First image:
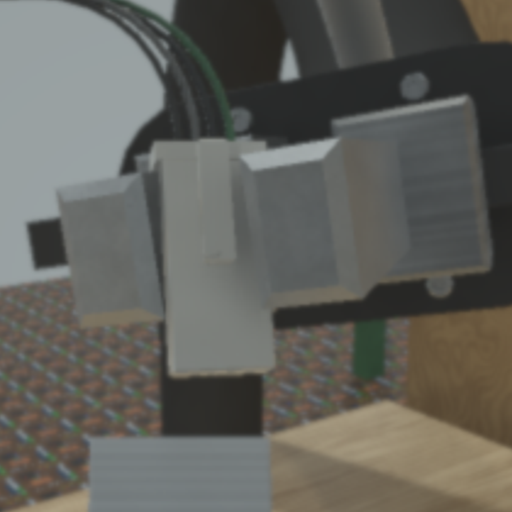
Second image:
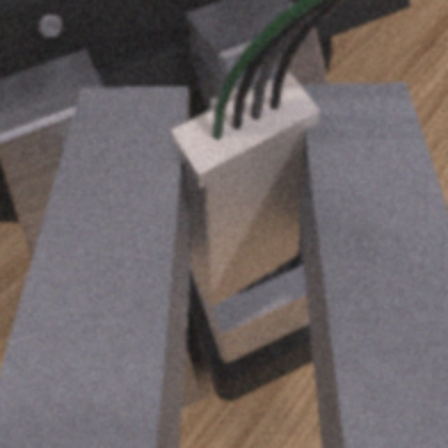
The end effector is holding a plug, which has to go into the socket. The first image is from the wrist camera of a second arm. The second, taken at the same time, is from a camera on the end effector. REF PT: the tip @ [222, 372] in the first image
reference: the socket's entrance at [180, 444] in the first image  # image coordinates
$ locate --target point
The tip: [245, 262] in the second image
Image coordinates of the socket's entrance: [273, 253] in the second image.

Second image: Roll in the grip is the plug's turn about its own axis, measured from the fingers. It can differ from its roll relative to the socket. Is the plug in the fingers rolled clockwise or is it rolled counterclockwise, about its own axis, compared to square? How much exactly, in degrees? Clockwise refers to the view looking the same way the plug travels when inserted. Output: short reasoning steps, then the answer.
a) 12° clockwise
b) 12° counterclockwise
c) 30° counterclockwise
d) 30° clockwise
Across its tip, its midline runs from [200, 289] to [287, 237]
Square in the fingers, that would run from [194, 263] to [296, 262]
So it's rolled about 30° counterclockwise
So: c
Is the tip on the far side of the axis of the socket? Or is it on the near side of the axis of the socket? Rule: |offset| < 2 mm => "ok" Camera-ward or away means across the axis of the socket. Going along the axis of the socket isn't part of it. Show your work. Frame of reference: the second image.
The second image: tip at [245, 262], socket at [273, 253]
The first image: tip at [222, 372], socket at [180, 444]
Let g be the gap along the axis, d the offset away from the second image's camera, and s the offset to the right in the second image
s ≈ -3.1 mm
In the second image it looks -1.1 mm out along the axis: 0.34 g + 0.94 d + 0.04 s = -1.1
In the first image it looks 7.6 mm out along the axis: 0.99 g + 0.12 d - 0.05 s = 7.6
Solving: g = 8.0 mm, d = -3.9 mm
So: near side
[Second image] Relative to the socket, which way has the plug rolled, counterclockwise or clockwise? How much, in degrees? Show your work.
Across its tip, its midline runs from [200, 289] to [287, 237]
Matched to the socket, that would run from [197, 283] to [291, 243]
So it's rolled about 8° counterclockwise
So: 8° counterclockwise
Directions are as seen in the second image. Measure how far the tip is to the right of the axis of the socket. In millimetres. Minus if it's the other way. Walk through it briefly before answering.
Tip at [245, 262], socket at [273, 253]
Gap along the axis ≈ 8.0 mm
Pushed straight in, it lands at [245, 289]
Its miss has a component of 27.2 px left
Scale that way ≈ 8.64 px/mm
Offset = 27.2 / 8.64 = 3.1 mm
So: -3.1
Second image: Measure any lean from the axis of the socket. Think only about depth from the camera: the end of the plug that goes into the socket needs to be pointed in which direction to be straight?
Away from the camera
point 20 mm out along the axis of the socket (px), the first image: [180, 260]
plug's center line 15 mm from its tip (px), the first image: [212, 237]
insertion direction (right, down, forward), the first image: [0.00, 0.96, -0.30]
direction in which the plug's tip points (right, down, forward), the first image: [0.06, 0.98, -0.19]
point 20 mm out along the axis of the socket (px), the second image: [276, 176]
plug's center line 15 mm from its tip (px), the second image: [245, 184]
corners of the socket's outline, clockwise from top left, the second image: [219, 252], [308, 212], [327, 254], [236, 296]
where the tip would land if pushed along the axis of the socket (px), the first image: [223, 447]
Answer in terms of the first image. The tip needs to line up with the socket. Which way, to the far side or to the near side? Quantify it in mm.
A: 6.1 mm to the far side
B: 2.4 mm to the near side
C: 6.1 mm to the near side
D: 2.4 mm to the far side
B
